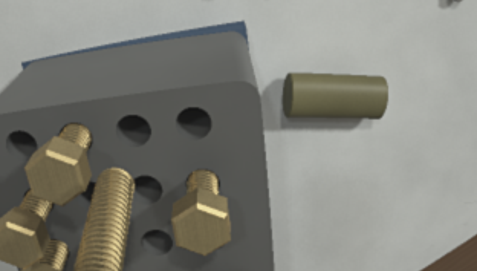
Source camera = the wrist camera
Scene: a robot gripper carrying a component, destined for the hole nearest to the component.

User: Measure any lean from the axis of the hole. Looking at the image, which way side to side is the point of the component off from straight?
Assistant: Left
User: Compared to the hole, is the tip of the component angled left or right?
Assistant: Left.
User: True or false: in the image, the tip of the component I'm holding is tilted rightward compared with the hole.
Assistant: False
